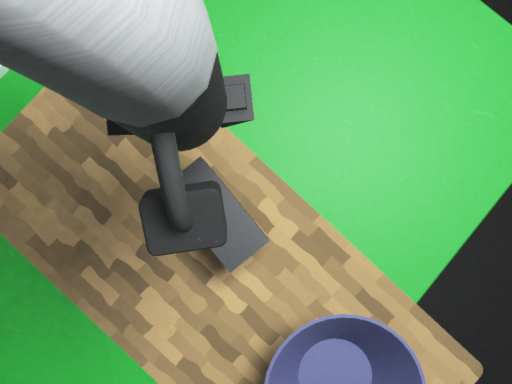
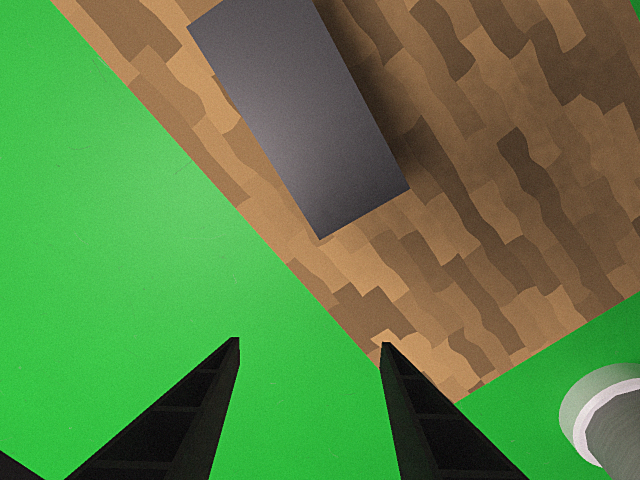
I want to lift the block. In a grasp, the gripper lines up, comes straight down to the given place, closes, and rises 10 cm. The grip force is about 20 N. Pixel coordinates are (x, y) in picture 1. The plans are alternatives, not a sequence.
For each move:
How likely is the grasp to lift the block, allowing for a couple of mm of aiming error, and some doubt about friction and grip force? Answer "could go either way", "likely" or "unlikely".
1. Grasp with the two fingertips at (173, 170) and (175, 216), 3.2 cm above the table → unlikely
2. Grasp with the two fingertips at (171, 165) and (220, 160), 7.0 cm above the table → unlikely
